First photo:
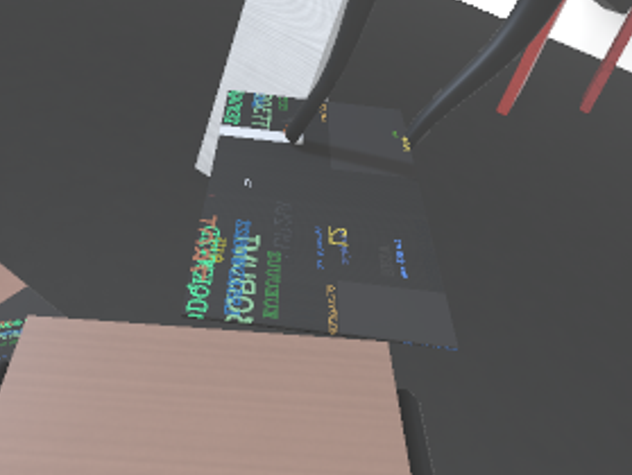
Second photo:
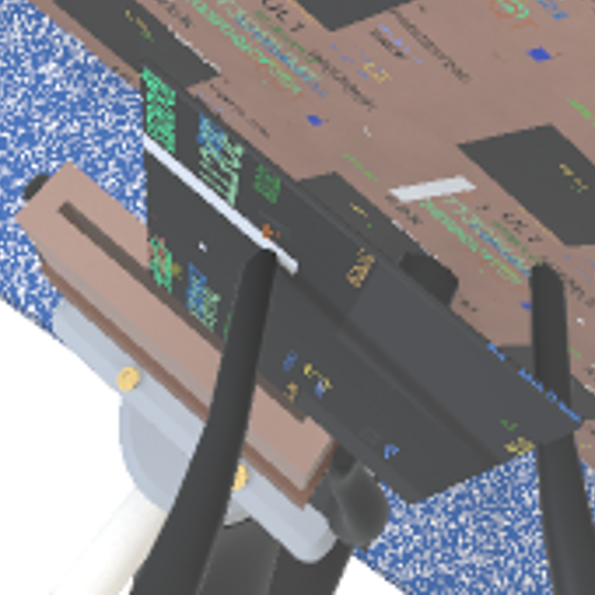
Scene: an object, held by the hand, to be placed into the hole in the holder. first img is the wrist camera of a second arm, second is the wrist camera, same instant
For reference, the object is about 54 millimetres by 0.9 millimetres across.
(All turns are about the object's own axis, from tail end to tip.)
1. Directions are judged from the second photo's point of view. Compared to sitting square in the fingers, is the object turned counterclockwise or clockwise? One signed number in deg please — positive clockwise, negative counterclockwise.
+32
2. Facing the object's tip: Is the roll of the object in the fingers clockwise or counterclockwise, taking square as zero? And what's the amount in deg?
Counterclockwise, 32°
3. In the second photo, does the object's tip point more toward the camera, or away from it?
Away
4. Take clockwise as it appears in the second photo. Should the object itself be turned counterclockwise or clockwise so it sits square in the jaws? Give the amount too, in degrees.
Counterclockwise, 32°
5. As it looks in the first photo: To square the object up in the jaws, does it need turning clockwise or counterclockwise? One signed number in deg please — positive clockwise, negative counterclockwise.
+32
